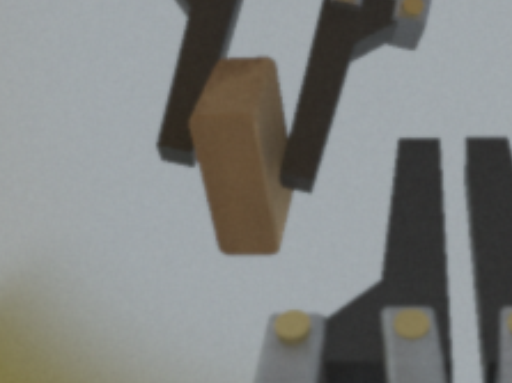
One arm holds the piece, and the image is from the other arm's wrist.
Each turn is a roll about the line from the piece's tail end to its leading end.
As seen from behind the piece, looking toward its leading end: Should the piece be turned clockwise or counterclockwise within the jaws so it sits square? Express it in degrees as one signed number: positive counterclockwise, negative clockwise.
17
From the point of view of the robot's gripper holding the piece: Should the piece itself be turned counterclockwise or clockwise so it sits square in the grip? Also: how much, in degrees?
Counterclockwise, 17°
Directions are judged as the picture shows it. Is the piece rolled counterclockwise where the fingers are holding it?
Yes
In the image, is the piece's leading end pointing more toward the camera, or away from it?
Toward
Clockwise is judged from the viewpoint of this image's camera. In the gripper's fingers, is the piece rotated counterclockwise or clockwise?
Counterclockwise
